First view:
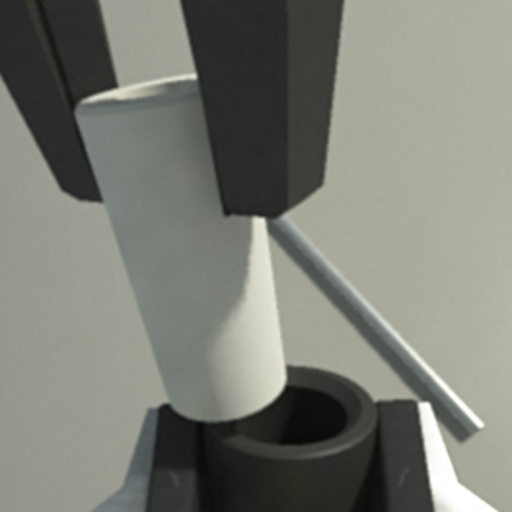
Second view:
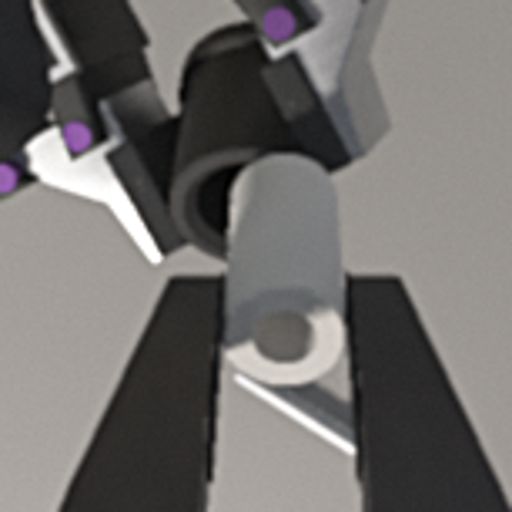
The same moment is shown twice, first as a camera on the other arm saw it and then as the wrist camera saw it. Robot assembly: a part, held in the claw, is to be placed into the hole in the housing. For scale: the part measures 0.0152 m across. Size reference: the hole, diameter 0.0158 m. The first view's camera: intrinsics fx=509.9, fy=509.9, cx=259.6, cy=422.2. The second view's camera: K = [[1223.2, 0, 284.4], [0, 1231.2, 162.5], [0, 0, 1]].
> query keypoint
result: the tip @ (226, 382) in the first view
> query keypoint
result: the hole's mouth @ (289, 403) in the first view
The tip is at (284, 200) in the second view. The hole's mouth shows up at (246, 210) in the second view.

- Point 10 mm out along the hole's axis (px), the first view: (290, 333)
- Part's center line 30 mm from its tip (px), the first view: (164, 111)
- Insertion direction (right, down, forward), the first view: [0.02, 0.84, 0.55]
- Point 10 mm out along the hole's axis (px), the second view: (243, 257)
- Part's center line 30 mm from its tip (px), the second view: (284, 329)
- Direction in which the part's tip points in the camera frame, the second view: [0.00, -0.50, 0.87]
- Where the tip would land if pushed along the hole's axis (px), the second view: (285, 182)
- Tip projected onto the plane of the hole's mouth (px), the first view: (228, 409)
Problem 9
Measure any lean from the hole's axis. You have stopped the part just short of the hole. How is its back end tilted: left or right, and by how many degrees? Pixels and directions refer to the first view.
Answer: Left, 7°
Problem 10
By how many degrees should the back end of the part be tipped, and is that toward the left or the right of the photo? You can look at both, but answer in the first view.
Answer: 7°, toward the right.
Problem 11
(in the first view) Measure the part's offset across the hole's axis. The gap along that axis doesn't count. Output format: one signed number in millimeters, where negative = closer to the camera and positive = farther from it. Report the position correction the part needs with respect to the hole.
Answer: 1
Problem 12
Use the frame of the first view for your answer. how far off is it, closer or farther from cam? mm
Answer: closer, 1 mm
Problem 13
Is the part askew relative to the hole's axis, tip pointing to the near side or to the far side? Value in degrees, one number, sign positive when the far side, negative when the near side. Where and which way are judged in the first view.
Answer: 7
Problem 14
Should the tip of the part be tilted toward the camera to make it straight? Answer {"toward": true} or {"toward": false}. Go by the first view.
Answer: {"toward": true}
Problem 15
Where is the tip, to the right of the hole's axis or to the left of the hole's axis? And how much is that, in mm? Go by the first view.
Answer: Left, 8 mm
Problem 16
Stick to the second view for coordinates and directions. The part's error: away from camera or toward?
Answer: Toward the camera.
